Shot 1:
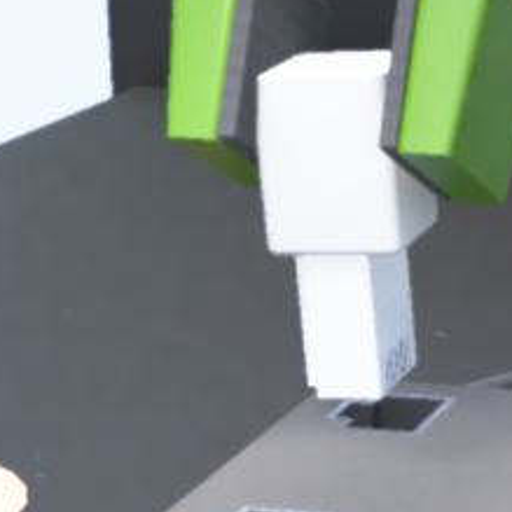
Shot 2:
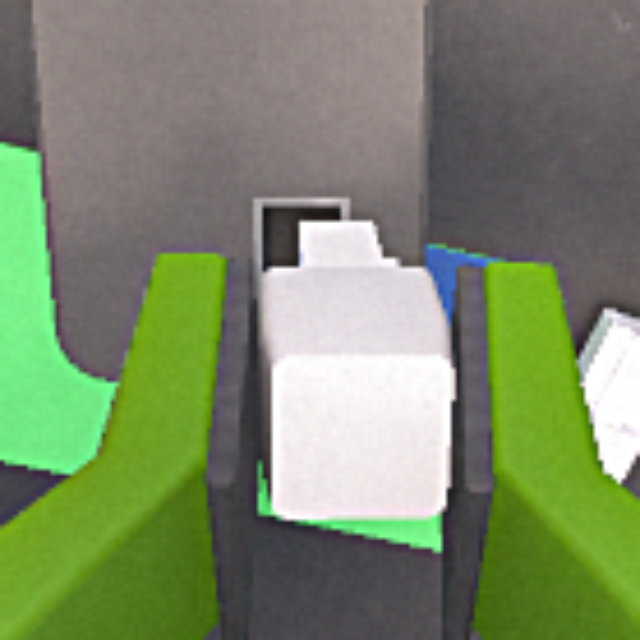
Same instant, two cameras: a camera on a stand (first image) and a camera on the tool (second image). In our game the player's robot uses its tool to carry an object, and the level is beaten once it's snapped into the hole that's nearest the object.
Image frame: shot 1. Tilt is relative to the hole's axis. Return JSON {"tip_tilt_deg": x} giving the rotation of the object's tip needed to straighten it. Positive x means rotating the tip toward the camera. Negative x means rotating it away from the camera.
{"tip_tilt_deg": 2}
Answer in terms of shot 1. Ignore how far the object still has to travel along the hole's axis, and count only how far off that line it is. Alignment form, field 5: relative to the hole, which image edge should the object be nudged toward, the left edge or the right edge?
Right edge
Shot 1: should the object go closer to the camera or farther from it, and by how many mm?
closer to the camera, 1.0 mm
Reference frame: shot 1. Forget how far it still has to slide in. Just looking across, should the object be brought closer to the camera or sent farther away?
closer
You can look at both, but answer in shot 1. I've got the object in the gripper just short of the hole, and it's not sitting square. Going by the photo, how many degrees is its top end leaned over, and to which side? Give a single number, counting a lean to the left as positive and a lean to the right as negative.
4°
